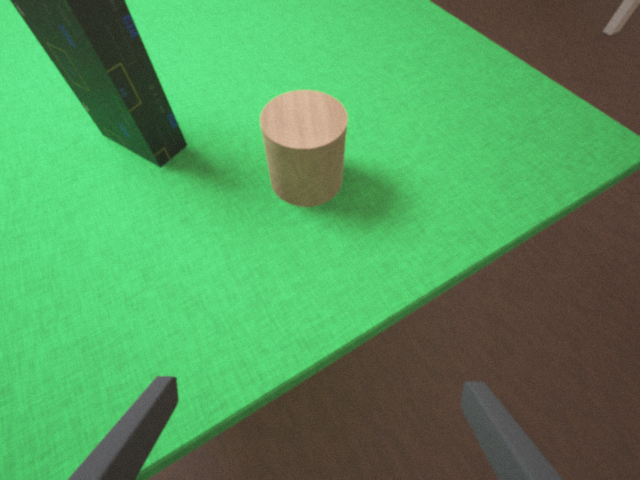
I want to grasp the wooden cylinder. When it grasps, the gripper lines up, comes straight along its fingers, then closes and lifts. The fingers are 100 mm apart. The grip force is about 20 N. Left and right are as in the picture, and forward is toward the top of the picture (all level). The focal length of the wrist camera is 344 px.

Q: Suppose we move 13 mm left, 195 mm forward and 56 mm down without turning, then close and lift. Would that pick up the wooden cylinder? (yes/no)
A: yes

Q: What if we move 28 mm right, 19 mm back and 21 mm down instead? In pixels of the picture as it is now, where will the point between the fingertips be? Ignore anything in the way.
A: (395, 455)

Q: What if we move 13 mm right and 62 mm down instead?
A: (345, 409)

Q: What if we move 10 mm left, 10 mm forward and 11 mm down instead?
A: (295, 368)

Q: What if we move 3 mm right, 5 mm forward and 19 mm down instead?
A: (328, 384)
